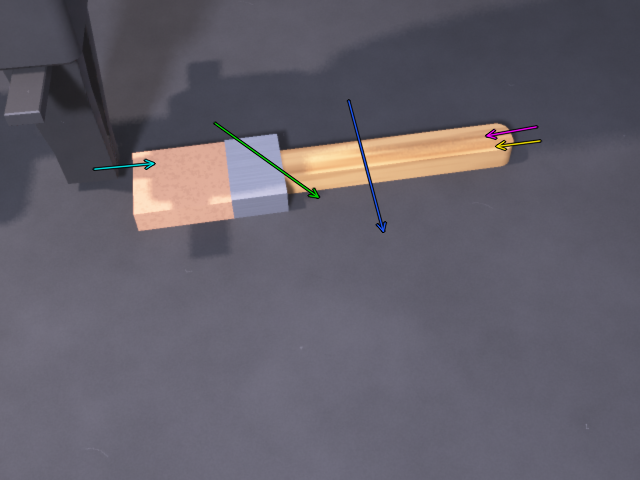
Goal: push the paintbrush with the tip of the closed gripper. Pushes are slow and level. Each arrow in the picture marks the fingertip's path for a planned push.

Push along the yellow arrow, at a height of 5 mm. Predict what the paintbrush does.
It slides along with almost no turn.
